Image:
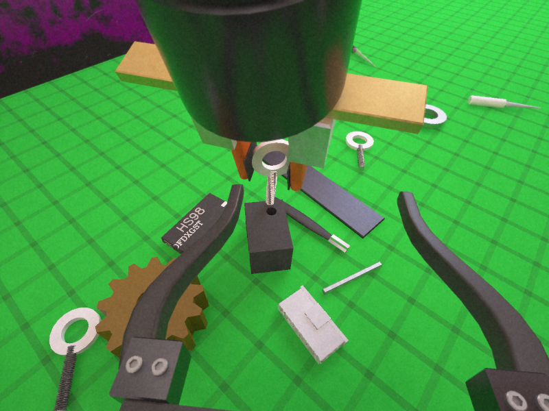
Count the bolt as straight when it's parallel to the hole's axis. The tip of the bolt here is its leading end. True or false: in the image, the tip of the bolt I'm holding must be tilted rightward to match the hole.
True

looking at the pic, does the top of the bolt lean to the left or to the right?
right

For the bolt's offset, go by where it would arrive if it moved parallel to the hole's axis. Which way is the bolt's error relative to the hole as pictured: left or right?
Left

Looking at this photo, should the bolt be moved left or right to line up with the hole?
It should be moved right.

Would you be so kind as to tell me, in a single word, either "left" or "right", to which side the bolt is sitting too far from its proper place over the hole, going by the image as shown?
left

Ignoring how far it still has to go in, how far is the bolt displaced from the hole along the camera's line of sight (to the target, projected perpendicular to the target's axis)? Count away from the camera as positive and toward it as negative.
+6 mm

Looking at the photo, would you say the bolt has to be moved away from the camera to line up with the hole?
No

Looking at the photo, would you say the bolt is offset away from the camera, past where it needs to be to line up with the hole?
Yes
